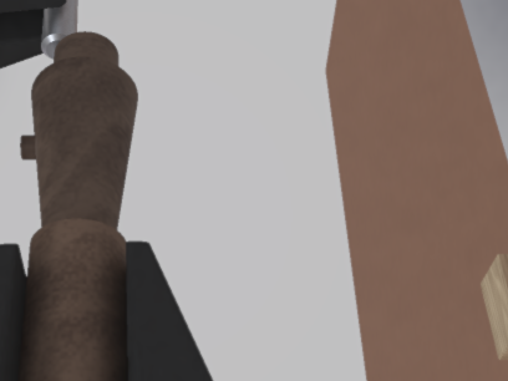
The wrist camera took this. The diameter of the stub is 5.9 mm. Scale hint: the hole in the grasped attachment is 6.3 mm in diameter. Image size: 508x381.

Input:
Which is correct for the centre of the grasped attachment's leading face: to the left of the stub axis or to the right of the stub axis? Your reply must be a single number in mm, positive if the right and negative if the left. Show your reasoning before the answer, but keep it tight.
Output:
Leading end at (86, 55), stub at (58, 50)
Gap along the axis ≈ 1.6 mm
Pushed straight on, it lands at (86, 49)
Its miss has a component of 27.9 px to the right
Scale that way ≈ 6.07 px/mm
Offset = 27.9 / 6.07 = 4.6 mm
Final answer: 4.6
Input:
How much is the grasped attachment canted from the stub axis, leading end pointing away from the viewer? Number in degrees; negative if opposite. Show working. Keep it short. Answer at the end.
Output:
Leading end at (86, 55)
50 mm back along its center line: (75, 326)
If it were straight, that would be at (79, 330)
The difference has a component of 4.5 px toward the viewer
At about 3.66 px/mm, that's 4.5 / 3.66 = 1.2 mm
Its rear end leans asin(1.2 / 50) = 1° that way, so its leading end points away from the viewer
Final answer: 1
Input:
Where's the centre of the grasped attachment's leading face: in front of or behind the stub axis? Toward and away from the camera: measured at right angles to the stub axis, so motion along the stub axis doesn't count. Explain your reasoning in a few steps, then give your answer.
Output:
Leading end at (86, 55), stub at (58, 50)
Gap along the axis ≈ 1.6 mm
Pushed straight on, it lands at (86, 49)
Its miss has a component of 2.9 px toward the viewer
Scale that way ≈ 4.57 px/mm
Offset = 2.9 / 4.57 = 0.6 mm
Final answer: In front
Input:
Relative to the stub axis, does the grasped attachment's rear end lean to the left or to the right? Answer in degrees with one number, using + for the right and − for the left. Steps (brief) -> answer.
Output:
Leading end at (86, 55)
50 mm back along its center line: (75, 326)
If it were straight, that would be at (79, 330)
The difference has a component of 4.6 px to the left
At about 8.02 px/mm, that's 4.6 / 8.02 = 0.6 mm
Its rear end leans asin(0.6 / 50) = 1° that way, so its leading end points to the right
Final answer: -1
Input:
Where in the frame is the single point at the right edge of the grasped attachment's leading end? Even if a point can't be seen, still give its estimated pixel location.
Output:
(118, 58)
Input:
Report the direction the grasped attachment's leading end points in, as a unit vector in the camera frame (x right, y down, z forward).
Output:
[-0.02, -0.80, 0.60]
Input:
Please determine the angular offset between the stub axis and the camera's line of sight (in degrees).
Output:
42
